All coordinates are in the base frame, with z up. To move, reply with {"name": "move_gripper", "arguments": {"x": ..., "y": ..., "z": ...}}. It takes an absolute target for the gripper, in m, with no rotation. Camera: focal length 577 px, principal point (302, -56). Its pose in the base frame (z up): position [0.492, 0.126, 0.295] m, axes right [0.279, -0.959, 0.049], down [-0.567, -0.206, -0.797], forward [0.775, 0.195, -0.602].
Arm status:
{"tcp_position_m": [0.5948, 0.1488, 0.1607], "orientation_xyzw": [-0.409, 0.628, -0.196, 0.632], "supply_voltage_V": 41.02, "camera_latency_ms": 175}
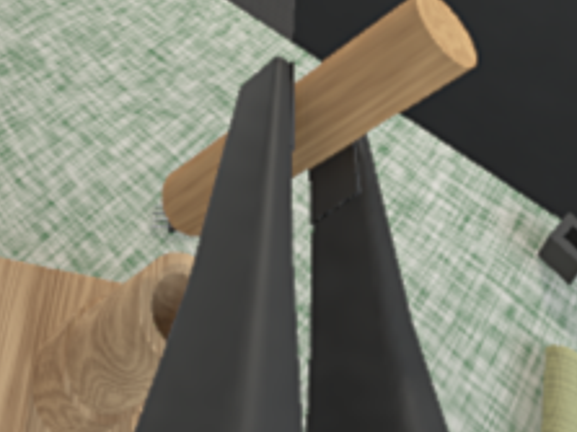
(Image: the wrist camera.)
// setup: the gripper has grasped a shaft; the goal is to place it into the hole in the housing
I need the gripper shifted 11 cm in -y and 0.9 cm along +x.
{"name": "move_gripper", "arguments": {"x": 0.6038, "y": 0.0388, "z": 0.1607}}
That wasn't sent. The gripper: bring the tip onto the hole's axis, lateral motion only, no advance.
{"name": "move_gripper", "arguments": {"x": 0.5808, "y": 0.1313, "z": 0.1521}}
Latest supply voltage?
41.02 V
